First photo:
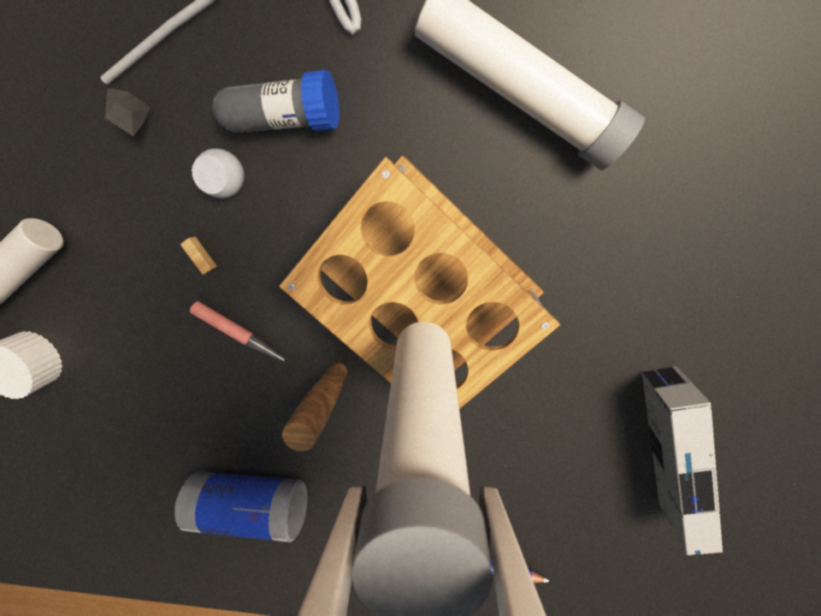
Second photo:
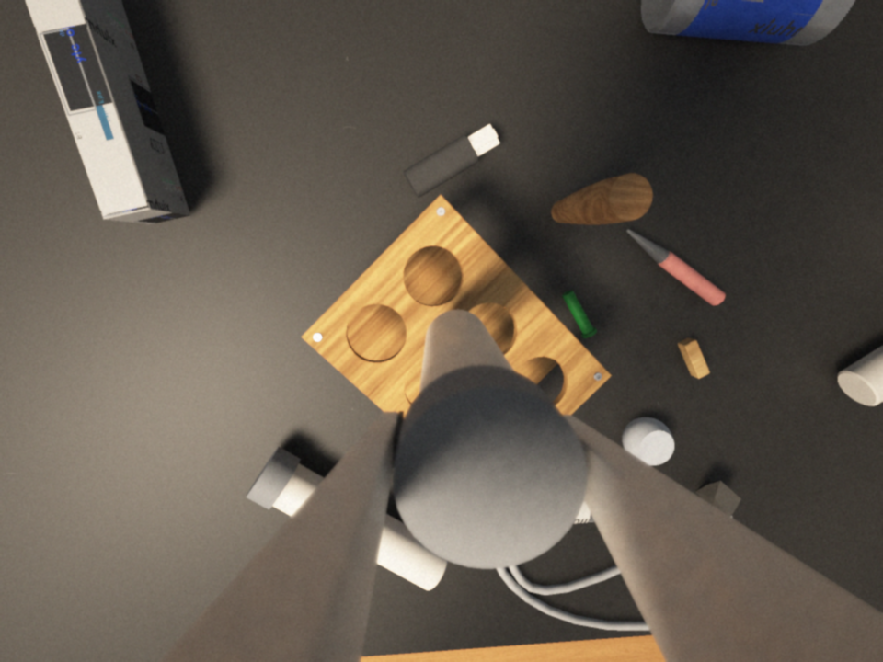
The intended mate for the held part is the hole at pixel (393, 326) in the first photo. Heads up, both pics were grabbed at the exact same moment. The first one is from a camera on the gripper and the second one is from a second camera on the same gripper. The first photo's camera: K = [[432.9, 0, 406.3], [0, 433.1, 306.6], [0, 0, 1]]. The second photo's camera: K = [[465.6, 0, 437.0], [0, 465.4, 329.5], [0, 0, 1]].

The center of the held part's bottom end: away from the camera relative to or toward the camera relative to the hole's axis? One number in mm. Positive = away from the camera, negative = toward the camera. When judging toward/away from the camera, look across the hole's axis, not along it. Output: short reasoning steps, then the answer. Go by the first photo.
The first photo: tip at x=423, y=345, hole at x=393, y=326
The second photo: tip at x=456, y=340, hole at x=488, y=332
Let g be the gap along the axis, d the offset away from the first photo's camera, and s the offset to the right in the first photo
s ≈ 18.3 mm
In the first photo it looks 3.1 mm out along the axis: 0.41 g + 0.91 d - 0.08 s = 3.1
In the second photo it looks 11.6 mm across the axis (down is positive): -0.94 d + 0.34 s = 11.6
Solving: g = 23.8 mm, d = -5.7 mm
Answer: -5.7

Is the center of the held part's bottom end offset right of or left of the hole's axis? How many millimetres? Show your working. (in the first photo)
Tip at x=423, y=345, hole at x=393, y=326
Gap along the axis ≈ 23.7 mm
Pushed straight in, it lands at x=428, y=327
Its miss has a component of 32.9 px right
Scale that way ≈ 1.79 px/mm
Offset = 32.9 / 1.79 = 18.4 mm
Answer: 18.4 mm right

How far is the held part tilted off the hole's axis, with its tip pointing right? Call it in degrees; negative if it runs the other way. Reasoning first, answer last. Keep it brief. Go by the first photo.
Tip at x=423, y=345
50 mm back along its center line: x=423, y=400
If it were straight, that would be at x=410, y=399
The difference has a component of 12.2 px right
At about 2.53 px/mm, that's 12.2 / 2.53 = 4.8 mm
Its tail end leans asin(4.8 / 50) = 6° that way, so its tip points left
Answer: -6
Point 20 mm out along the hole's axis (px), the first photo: x=387, y=340
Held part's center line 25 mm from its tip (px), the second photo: x=459, y=352
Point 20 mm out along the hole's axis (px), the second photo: x=498, y=339
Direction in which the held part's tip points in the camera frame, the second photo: [0.00, -0.16, 0.99]
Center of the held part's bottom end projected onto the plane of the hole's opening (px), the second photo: x=449, y=330

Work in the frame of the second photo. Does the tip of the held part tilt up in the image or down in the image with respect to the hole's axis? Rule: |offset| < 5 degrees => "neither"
neither

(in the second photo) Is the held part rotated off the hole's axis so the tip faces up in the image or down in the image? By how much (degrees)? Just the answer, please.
0 degrees
